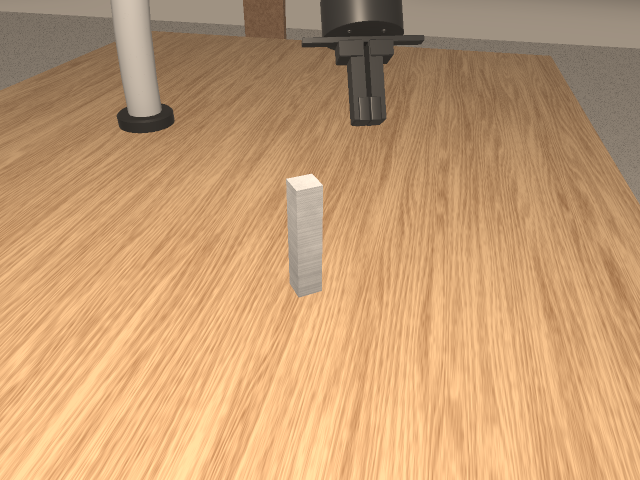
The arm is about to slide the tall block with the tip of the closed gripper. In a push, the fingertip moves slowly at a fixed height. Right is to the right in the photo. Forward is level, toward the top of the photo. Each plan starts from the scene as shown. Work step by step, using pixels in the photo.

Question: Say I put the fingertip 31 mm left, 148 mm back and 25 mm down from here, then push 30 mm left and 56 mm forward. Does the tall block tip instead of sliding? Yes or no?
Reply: Center of mass: (305, 238)
Path: (342, 224) to (305, 189)
The push is 105 mm up, and the edge of the base is 13 mm past the center of mass.
Tipping takes table friction over about 0.1, and most tables have more.
Answer: Yes

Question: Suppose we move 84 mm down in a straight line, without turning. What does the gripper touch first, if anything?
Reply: Path of the gripper's tip: (368, 123) to (363, 196)
Height above the table: 130 mm to 46 mm
Nothing is in the way.
Answer: Nothing

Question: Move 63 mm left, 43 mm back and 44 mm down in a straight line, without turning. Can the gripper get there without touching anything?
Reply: Path of the gripper's tip: (368, 123) to (305, 182)
Height above the table: 130 mm to 86 mm
Nothing is in the way.
Answer: Yes.
